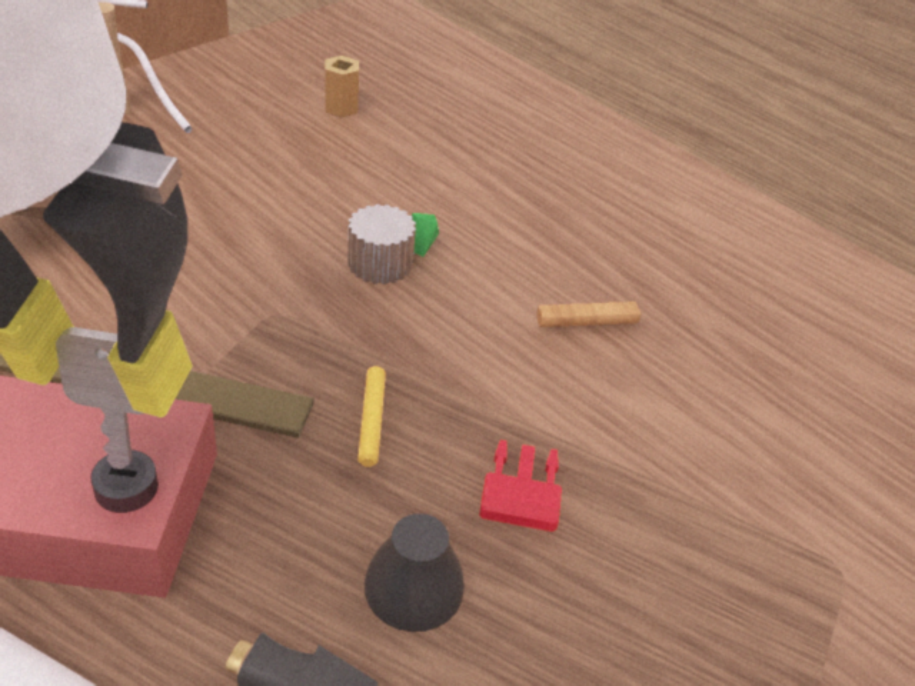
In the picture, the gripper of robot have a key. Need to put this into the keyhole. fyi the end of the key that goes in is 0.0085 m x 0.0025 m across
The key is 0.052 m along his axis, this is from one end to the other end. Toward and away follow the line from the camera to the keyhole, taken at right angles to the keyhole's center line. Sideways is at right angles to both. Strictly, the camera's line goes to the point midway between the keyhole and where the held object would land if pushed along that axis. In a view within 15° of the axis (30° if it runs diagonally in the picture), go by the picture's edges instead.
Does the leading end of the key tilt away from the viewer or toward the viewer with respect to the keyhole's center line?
Toward
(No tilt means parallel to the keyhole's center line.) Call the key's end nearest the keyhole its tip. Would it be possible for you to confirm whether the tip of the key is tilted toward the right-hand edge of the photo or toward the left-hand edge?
It is tilted toward the left-hand edge.
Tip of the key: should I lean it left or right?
Right.
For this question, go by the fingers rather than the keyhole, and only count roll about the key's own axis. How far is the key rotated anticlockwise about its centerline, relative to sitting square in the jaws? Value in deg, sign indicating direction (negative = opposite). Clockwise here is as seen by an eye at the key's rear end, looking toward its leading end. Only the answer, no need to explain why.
9
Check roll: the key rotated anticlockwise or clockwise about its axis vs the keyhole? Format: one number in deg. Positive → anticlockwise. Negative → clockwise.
-2
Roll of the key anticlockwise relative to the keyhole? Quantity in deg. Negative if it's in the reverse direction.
-2
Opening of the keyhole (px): [123, 472]
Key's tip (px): [118, 465]
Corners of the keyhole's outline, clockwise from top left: [111, 467], [138, 471], [135, 477], [108, 474]
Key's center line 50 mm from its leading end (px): [102, 342]
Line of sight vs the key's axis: 46°
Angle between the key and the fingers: 19°
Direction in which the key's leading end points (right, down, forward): [-0.12, 0.79, 0.60]
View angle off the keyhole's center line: 40°
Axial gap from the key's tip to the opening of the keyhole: 6 mm
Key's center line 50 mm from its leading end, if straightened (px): [94, 354]
